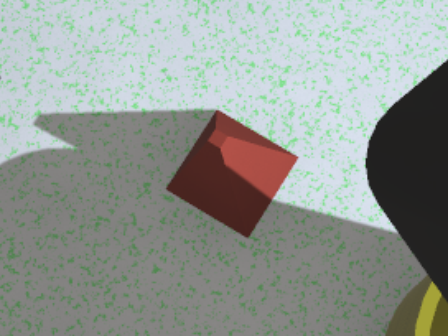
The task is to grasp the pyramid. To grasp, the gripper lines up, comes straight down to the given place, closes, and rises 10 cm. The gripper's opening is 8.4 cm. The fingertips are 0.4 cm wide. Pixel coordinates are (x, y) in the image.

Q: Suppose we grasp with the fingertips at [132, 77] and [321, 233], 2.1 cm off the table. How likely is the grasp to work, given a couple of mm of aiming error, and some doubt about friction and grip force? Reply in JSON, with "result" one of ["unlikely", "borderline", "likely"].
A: {"result": "likely"}
